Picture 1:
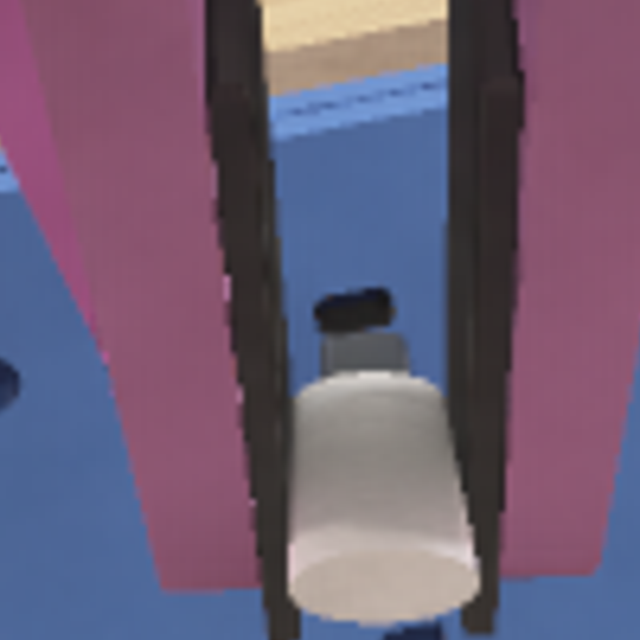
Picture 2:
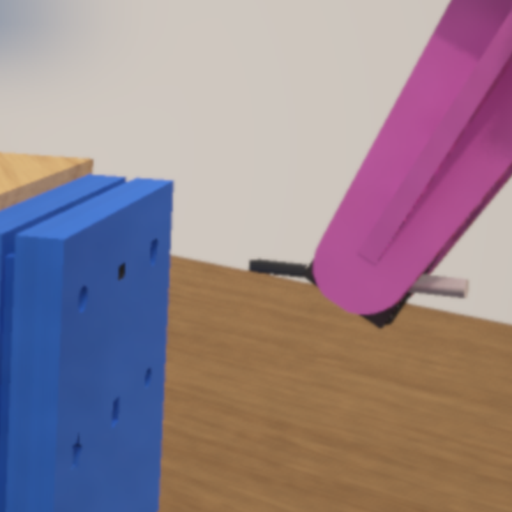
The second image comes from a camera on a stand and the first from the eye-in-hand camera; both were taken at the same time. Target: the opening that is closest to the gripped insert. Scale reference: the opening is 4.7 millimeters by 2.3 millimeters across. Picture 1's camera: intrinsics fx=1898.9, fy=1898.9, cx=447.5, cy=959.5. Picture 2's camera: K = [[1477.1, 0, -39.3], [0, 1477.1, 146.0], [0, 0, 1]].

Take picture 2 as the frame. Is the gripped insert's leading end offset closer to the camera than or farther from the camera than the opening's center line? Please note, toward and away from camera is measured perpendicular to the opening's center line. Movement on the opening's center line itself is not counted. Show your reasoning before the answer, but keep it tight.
Picture 2: tip at (251, 265), opening at (121, 271)
Picture 1: tip at (364, 350), opening at (354, 312)
Let g be the gap along the axis, d the offset away from picture 2's camera, and s the offset downward in picture 2
s ≈ -2.9 mm
In picture 2 it looks 19.6 mm out along the axis: 0.97 g + 0.23 d = 19.6
In picture 1 it looks -0.2 mm across the axis (right is positive): 0.93 d - 0.36 s = -0.2
Solving: g = 20.5 mm, d = -1.3 mm
=> Closer
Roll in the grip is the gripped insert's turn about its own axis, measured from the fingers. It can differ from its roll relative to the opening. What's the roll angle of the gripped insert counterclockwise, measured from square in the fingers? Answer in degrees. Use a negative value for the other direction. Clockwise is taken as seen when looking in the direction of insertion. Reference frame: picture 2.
0
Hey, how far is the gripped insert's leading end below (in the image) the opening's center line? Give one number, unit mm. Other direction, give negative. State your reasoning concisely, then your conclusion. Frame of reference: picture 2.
Tip at (251, 265), opening at (121, 271)
Gap along the axis ≈ 20.4 mm
Pushed straight in, it lands at (121, 253)
Its miss has a component of 18.3 px up in the image
Scale that way ≈ 6.33 px/mm
Offset = 18.3 / 6.33 = 2.9 mm
=> -2.9
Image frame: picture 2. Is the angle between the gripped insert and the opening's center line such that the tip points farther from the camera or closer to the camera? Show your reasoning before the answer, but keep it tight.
If it were straight, the gripped insert would be seen about 82° from end-on
It's seen about 78° from end-on
Its tail end leans 82 - 78 = 4° closer to the camera, so its tip points farther from the camera
=> Farther
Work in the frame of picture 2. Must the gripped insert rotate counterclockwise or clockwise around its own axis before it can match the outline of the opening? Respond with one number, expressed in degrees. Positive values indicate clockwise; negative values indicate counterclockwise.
-8
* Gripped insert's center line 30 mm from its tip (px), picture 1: (383, 571)
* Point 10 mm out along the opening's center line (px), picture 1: (370, 355)
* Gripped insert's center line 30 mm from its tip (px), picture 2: (456, 287)
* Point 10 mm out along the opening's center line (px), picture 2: (184, 277)
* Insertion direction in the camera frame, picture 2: [-0.94, -0.07, 0.34]
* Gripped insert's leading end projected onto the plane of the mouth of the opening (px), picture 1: (332, 262)
